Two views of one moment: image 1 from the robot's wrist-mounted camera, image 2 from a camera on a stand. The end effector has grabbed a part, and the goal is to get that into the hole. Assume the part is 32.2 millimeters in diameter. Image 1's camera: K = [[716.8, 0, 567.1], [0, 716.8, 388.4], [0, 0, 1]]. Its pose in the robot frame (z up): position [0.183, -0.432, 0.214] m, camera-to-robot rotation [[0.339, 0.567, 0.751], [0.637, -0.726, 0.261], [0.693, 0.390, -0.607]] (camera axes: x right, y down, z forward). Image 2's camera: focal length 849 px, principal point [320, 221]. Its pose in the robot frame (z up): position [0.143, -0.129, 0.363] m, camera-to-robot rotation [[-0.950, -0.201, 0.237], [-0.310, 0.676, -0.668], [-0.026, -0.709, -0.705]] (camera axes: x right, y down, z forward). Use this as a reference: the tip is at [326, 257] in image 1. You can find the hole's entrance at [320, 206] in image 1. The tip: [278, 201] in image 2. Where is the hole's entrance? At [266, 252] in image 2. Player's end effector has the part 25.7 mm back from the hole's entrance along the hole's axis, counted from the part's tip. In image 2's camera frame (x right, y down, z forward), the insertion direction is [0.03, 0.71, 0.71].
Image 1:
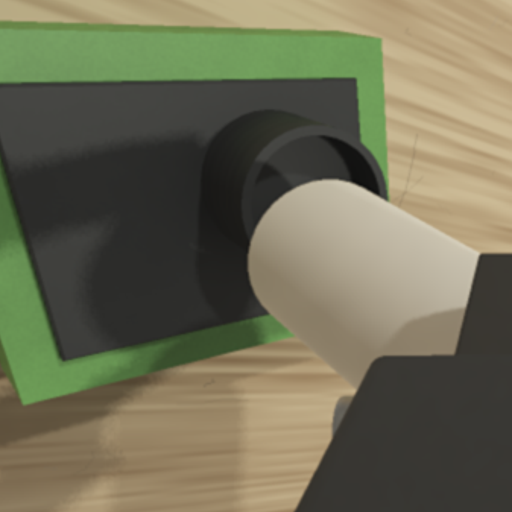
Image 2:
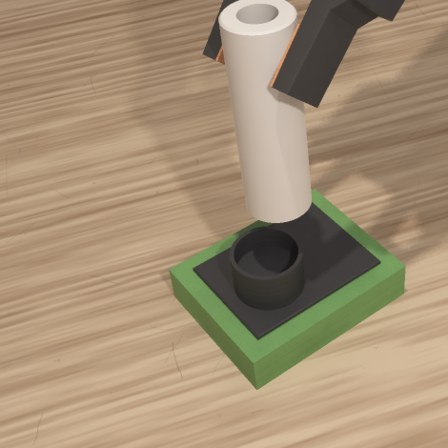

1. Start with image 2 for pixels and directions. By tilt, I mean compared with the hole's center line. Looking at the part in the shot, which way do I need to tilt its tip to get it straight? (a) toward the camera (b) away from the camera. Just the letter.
b

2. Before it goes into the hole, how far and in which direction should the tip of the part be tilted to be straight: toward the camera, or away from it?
3° away from the camera

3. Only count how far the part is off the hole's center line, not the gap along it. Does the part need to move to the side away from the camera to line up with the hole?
No

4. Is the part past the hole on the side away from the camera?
Yes
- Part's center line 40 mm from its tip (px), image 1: [437, 336]
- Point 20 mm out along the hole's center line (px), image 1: [364, 227]
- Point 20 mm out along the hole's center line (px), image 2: [263, 223]
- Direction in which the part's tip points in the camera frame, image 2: [0.06, 0.75, 0.66]
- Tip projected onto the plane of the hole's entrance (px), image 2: [281, 237]
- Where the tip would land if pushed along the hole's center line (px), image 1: [271, 226]
